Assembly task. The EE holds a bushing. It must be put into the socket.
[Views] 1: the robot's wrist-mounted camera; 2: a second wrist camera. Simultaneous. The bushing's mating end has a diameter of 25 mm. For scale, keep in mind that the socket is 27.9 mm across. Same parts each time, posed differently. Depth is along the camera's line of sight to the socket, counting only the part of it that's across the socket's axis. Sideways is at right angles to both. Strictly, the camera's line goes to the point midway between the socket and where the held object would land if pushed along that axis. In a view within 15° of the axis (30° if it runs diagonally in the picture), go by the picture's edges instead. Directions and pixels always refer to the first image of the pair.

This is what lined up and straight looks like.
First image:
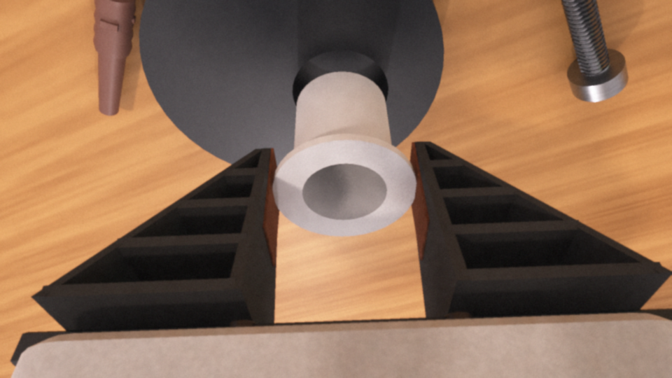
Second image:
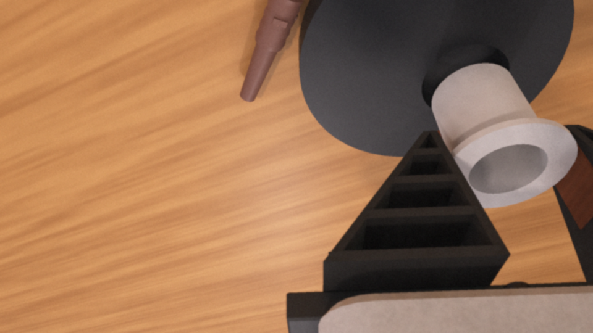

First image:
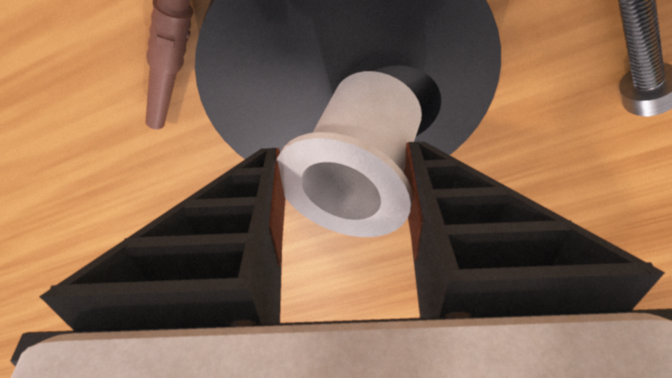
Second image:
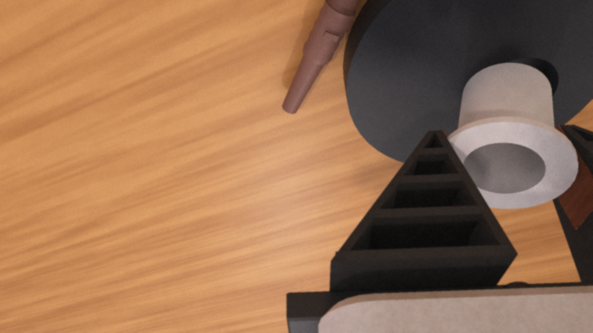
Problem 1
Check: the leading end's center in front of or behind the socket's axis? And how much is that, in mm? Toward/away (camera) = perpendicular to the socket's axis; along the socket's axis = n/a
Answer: In front, 3.9 mm

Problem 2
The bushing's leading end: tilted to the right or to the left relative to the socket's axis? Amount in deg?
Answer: Right, 20.1°
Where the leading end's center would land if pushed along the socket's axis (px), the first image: [375, 99]
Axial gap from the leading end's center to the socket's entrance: 4.9 mm

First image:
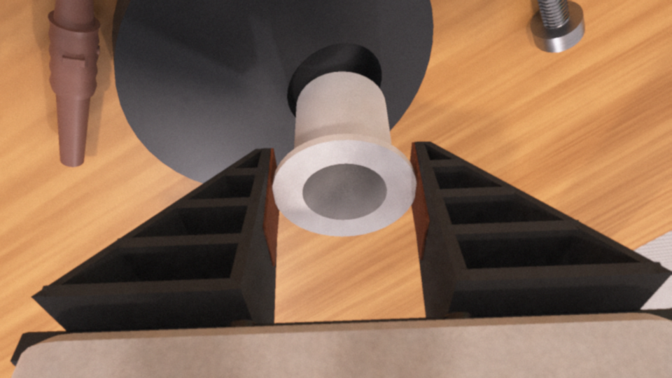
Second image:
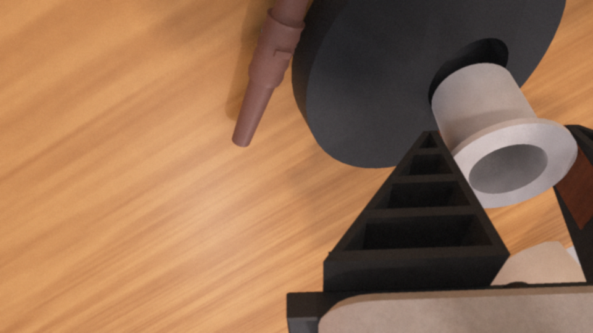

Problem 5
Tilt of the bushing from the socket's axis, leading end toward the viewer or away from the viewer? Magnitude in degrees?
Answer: Away, 8.6°

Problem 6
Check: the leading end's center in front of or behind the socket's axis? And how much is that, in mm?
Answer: Behind, 4.1 mm

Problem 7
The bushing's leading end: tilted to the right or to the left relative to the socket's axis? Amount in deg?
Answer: Right, 16.4°
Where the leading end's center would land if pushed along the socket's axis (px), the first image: [336, 101]
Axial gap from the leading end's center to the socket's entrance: 4.1 mm

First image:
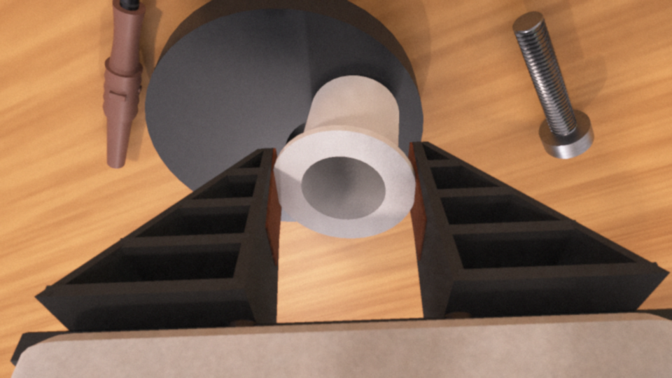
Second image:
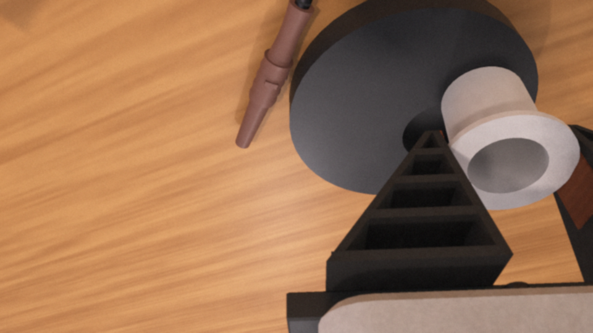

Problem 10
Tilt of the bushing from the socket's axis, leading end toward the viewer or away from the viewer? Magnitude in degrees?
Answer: Away, 5.8°

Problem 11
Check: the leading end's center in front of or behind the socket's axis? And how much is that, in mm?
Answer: In front, 17.5 mm

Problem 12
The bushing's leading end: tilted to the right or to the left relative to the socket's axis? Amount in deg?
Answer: Right, 7.5°
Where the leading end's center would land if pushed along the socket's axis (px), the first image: [353, 106]
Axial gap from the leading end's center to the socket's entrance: 4.2 mm

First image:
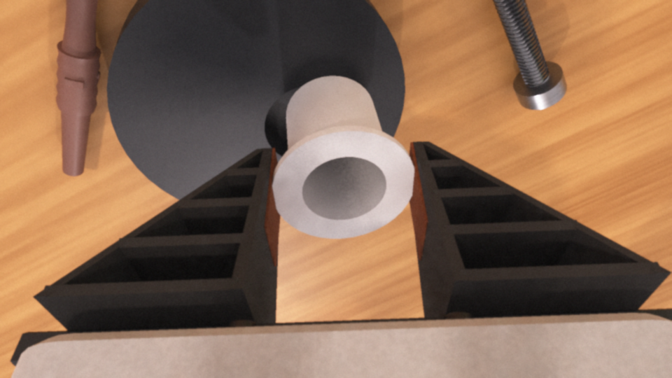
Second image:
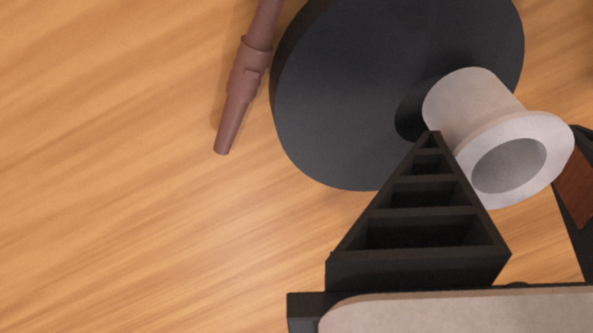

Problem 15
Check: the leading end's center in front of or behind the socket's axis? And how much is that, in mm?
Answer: In front, 5.7 mm

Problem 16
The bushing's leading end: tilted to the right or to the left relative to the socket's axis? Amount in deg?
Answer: Right, 4.4°
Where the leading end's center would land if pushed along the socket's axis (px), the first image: [326, 104]
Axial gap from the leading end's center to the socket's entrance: 5.8 mm
